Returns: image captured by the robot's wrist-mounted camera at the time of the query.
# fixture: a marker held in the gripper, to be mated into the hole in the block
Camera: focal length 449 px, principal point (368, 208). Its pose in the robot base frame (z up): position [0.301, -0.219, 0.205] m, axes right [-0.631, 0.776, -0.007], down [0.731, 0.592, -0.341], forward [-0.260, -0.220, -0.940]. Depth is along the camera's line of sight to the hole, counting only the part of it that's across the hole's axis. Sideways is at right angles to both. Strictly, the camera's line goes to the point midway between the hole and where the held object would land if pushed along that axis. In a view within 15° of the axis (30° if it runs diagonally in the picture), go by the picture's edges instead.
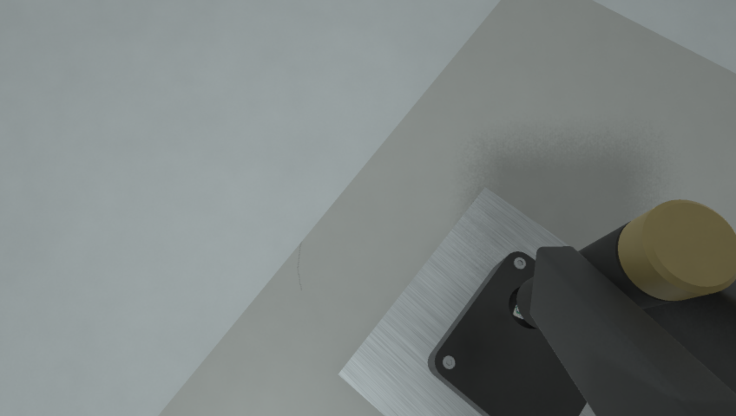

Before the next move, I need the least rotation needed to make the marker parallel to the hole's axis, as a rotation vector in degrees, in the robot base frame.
[0, 0, 0]
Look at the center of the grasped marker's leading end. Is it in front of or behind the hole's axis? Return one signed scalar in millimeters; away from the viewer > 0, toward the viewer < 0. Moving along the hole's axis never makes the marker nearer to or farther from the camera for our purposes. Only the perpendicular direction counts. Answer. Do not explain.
-8.7
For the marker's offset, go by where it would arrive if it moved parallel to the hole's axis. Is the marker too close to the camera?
Yes.
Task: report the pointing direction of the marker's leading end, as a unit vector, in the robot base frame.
[0.00, 0.00, -1.00]
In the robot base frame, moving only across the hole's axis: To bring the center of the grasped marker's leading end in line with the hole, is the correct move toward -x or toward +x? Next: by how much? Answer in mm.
-x, 7.7 mm
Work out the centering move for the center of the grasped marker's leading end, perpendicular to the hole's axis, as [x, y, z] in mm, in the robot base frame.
[-7.7, 4.1, 0.0]
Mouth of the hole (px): (530, 306)
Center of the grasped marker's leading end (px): (515, 313)
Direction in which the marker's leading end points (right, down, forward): [0.00, 0.34, 0.94]
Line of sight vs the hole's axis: 20 degrees
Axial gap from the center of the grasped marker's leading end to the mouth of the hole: 5.9 mm
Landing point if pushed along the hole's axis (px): (510, 315)
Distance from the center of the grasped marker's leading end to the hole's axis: 8.7 mm
